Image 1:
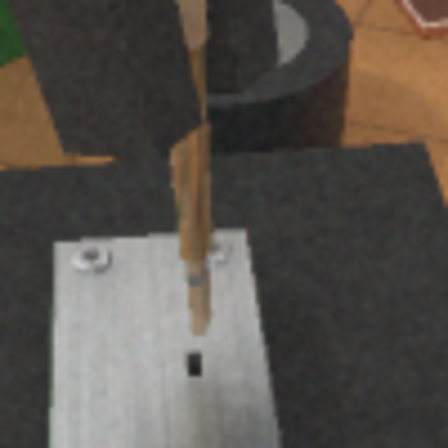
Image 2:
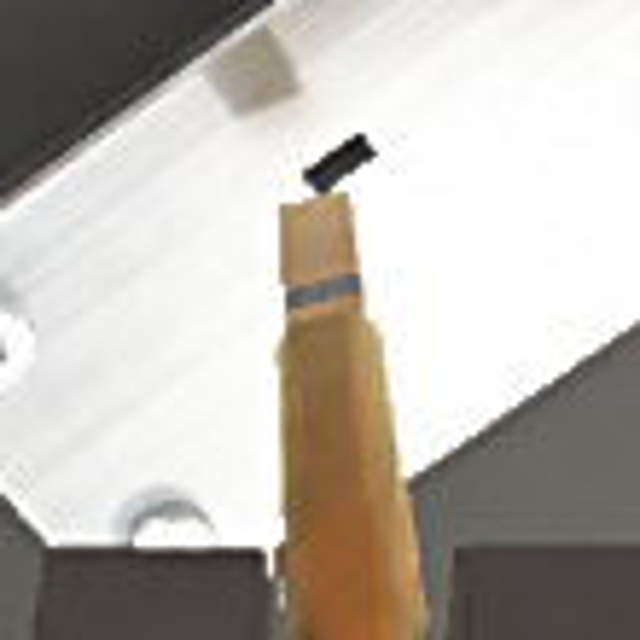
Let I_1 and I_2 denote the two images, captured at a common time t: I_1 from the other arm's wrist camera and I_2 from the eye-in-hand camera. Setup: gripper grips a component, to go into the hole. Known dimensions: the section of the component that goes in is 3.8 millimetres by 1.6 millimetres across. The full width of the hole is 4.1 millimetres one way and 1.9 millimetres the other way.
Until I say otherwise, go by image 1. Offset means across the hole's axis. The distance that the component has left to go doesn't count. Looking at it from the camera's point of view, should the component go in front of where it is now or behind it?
front
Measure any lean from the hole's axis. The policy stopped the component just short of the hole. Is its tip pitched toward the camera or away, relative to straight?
Its tip is pitched toward the camera.
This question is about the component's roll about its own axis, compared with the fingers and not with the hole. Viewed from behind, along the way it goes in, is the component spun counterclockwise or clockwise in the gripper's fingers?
counterclockwise
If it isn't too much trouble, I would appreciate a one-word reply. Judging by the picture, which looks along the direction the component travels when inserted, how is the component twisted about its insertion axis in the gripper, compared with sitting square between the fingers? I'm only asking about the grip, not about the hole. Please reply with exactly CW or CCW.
CCW
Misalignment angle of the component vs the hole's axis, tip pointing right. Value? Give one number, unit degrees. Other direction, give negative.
2
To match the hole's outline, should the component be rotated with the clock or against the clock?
against
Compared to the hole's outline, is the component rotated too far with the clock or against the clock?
with
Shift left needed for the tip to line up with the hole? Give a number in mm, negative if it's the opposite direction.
1.1
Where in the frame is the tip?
[201, 326]
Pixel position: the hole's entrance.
[194, 363]
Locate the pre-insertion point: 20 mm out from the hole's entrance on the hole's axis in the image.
[190, 239]
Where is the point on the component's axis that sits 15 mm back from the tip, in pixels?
[194, 221]
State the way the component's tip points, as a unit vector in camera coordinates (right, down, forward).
[0.09, 0.74, 0.67]
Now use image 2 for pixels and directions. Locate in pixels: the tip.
[316, 209]
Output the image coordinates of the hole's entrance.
[339, 164]
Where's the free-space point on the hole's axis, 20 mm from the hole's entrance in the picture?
[406, 368]
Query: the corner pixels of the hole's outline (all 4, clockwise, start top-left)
[297, 173], [360, 129], [381, 154], [317, 199]
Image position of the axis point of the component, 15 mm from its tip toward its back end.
[334, 398]
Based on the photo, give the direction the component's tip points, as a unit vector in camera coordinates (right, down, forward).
[0.00, -0.37, 0.93]
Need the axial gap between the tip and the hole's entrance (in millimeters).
4.9
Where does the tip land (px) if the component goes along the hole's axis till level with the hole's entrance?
[302, 165]
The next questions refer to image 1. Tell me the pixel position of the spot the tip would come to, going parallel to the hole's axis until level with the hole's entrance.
[202, 354]
